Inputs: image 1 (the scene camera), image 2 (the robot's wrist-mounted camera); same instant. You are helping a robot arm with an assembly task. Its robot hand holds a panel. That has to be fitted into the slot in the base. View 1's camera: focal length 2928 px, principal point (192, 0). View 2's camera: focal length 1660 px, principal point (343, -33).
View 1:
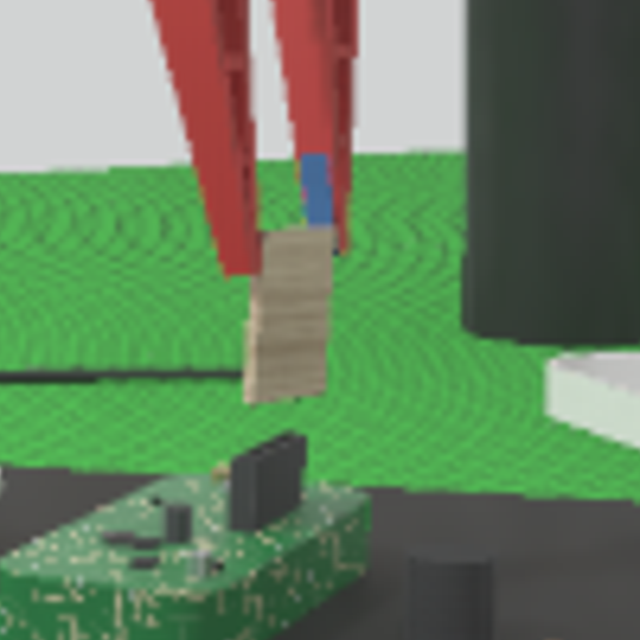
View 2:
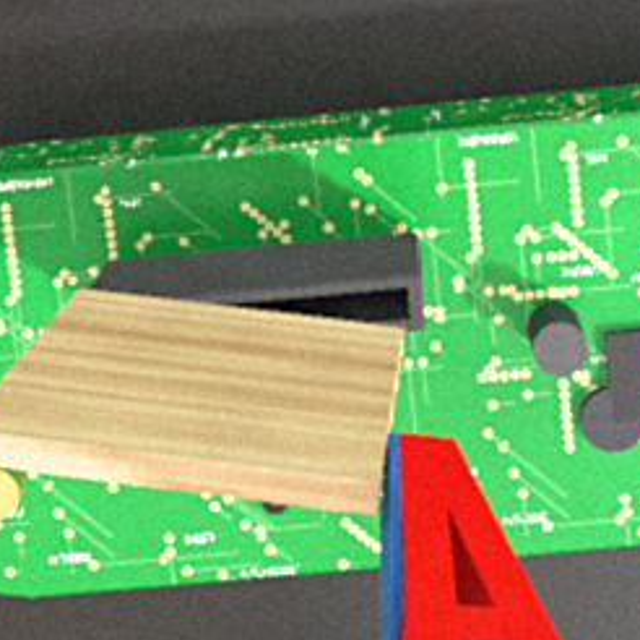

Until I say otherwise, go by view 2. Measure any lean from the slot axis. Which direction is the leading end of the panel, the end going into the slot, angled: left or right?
right
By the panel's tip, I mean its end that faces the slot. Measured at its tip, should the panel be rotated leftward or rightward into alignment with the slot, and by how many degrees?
Leftward, 3°
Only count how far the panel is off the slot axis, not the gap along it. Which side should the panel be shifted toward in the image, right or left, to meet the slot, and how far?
Right, 1.1 mm
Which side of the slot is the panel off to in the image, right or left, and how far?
Left, 1.1 mm
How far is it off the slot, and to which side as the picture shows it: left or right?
1.1 mm to the left
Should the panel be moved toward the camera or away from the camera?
away from the camera
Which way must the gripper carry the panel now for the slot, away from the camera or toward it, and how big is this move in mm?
Away from the camera, 3.1 mm.
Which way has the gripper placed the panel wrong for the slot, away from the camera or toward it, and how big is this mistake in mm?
Toward the camera, 3.1 mm.
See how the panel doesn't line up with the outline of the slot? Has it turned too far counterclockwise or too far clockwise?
clockwise
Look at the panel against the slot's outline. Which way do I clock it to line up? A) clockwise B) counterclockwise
B
